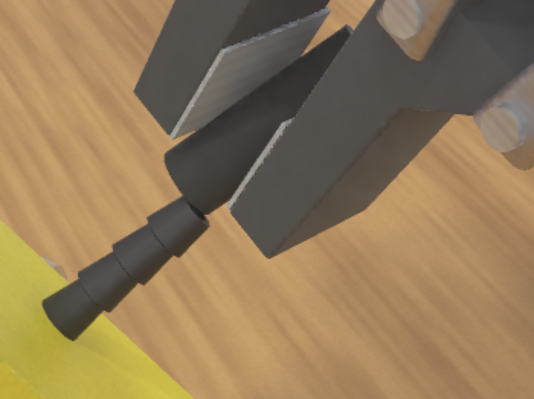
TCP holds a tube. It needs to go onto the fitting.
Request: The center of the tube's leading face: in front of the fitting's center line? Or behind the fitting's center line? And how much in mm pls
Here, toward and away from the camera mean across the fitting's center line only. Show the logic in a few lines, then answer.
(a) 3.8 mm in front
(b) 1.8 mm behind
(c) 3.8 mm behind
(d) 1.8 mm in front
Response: Leading end at (185, 184), fitting at (197, 210)
Gap along the axis ≈ 0.5 mm
Pushed straight on, it lands at (182, 187)
Its miss has a component of 2.7 px away from the viewer
Scale that way ≈ 1.47 px/mm
Offset = 2.7 / 1.47 = 1.8 mm
Answer: b
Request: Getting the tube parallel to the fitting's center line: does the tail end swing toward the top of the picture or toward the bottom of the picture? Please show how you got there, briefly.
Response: Leading end at (185, 184)
10 mm back along its center line: (250, 139)
If it were straight, that would be at (247, 134)
The difference has a component of 5.2 px toward the bottom of the picture
At about 8.16 px/mm, that's 5.2 / 8.16 = 0.6 mm
Its tail end leans asin(0.6 / 10) = 3° that way, so its leading end points toward the top of the picture
Answer: Up
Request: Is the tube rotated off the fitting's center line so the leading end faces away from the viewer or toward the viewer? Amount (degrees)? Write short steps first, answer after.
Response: If it were straight, the tube would be seen about 80° from end-on
It's seen about 77° from end-on
Its tail end leans 80 - 77 = 3° toward the viewer, so its leading end points away from the viewer
Answer: Away, 3 deg
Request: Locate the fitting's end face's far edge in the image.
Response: (199, 208)
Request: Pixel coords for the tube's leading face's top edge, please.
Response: (163, 153)
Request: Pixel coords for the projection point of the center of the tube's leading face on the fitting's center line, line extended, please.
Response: (200, 207)
